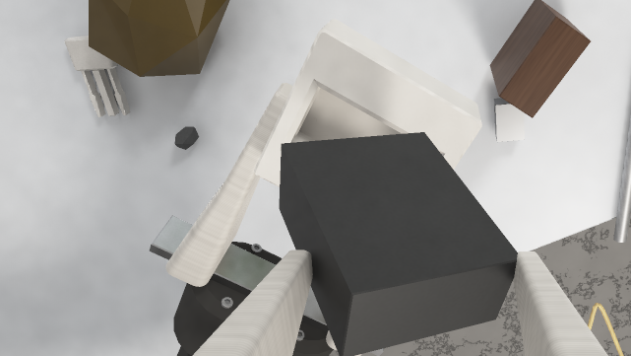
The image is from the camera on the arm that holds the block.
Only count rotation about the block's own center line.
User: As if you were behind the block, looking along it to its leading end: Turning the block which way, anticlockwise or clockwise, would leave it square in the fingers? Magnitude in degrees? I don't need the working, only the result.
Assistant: 13 degrees anticlockwise

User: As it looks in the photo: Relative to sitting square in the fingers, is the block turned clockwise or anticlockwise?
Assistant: clockwise
